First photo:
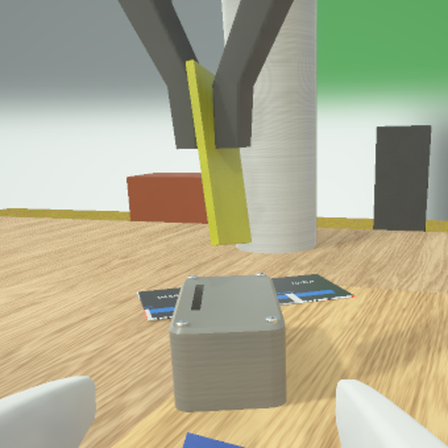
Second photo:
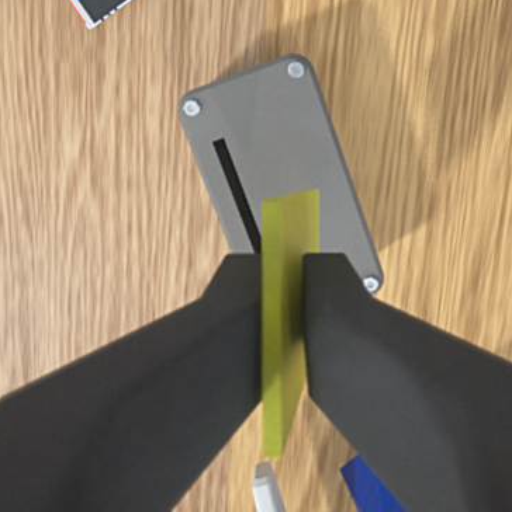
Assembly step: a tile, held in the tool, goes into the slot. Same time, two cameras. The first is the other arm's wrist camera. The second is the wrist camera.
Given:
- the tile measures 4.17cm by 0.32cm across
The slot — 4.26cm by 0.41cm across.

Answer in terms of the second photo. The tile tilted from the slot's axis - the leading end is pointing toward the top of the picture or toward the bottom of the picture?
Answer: Down
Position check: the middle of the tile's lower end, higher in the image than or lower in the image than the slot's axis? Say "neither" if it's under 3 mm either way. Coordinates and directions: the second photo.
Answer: Lower
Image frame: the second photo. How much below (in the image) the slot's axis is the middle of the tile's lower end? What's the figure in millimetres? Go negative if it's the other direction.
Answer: 11.8
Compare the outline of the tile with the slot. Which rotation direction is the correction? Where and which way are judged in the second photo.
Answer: Counterclockwise
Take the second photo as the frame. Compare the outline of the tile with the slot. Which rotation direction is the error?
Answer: Clockwise
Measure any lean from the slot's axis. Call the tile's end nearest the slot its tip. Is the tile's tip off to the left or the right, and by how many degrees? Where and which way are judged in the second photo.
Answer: The right, 9°
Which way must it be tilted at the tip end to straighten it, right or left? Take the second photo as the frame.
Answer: left
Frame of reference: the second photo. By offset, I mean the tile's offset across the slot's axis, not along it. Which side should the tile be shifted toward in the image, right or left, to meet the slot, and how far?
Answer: Left, 22.4 mm
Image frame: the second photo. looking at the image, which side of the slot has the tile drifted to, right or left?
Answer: right
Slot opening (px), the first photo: [197, 296]
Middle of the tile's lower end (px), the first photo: [233, 244]
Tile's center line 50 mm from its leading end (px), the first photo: [216, 120]
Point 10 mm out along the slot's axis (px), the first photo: [196, 275]
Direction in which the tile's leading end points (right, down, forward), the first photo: [0.13, 0.99, 0.11]
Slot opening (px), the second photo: [241, 200]
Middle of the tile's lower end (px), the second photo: [313, 262]
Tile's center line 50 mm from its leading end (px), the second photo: [287, 303]
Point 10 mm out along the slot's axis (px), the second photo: [238, 207]
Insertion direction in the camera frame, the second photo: [0.03, -0.19, 0.98]
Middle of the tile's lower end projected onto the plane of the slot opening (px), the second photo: [309, 235]
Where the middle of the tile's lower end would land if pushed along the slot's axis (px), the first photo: [235, 306]
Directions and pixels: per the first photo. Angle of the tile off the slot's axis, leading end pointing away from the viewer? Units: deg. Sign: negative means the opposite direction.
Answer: -12
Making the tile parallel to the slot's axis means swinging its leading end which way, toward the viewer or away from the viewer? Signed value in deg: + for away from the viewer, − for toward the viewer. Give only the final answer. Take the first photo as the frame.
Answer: 12
